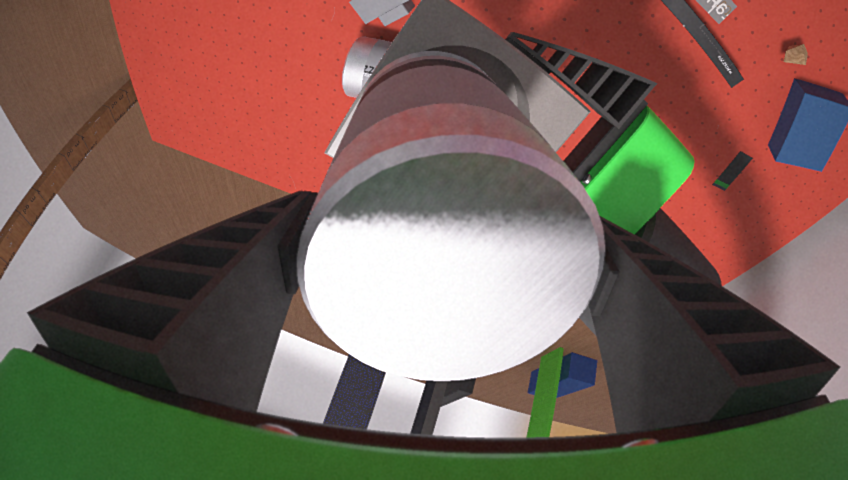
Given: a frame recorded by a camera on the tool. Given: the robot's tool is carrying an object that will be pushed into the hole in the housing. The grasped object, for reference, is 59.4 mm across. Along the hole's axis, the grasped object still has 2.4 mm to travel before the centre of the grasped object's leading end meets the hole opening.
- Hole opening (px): x=453, y=122
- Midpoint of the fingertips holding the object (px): x=449, y=223
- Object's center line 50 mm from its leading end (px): x=439, y=175
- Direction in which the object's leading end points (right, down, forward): [-0.03, -0.57, 0.82]
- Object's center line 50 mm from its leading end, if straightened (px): x=436, y=175
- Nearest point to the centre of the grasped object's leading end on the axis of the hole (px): x=454, y=124
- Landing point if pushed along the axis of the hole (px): x=430, y=120
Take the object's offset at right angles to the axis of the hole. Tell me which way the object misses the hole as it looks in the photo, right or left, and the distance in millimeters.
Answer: Left, 9 millimeters
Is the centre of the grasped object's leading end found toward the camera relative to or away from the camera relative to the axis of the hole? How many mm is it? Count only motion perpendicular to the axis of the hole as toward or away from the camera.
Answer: Toward, 3 mm
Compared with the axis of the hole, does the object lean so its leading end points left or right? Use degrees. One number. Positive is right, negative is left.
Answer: -1
